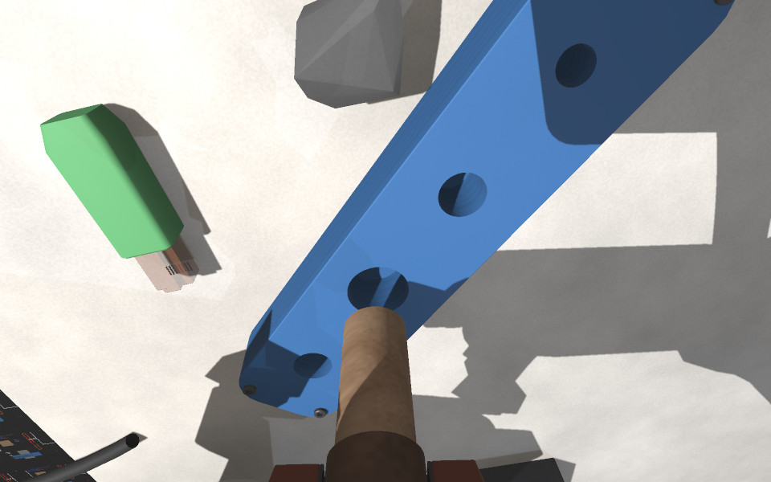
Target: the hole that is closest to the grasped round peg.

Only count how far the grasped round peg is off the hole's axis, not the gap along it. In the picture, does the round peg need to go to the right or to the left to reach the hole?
It needs to go to the right.
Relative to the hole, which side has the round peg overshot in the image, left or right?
Left
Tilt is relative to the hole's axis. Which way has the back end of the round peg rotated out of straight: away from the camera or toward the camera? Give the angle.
Toward the camera, 2°
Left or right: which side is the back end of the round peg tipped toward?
Left
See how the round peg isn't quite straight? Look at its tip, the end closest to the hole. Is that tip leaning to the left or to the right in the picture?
Right
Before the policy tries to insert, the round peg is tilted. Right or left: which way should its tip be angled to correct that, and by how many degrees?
Left, 3 degrees
